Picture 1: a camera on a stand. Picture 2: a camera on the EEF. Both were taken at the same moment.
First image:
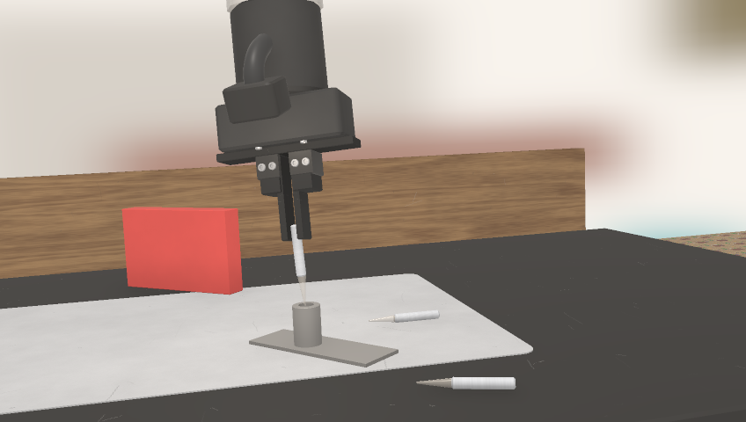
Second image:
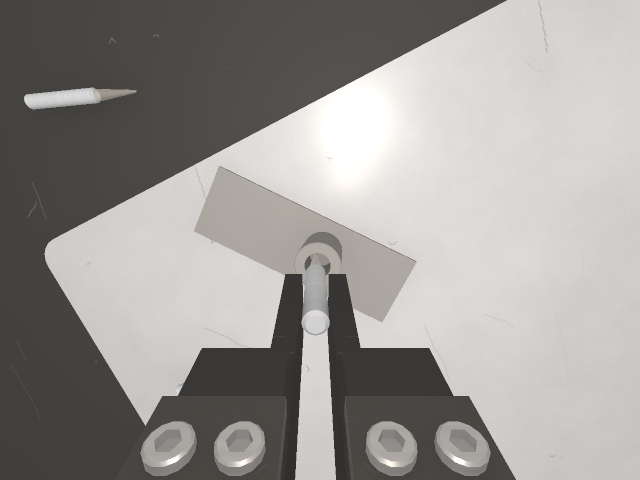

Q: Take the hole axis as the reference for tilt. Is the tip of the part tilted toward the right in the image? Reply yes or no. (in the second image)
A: no

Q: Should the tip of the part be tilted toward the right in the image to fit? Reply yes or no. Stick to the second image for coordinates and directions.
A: yes

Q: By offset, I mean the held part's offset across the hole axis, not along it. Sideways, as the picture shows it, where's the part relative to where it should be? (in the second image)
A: Too far left

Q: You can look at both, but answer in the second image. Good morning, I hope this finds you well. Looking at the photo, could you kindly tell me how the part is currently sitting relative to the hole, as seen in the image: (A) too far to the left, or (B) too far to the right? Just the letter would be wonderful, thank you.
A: A

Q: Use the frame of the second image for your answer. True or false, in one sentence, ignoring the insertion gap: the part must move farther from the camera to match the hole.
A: True, it must move farther from the camera.

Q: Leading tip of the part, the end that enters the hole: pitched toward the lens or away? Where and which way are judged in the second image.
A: Toward the lens
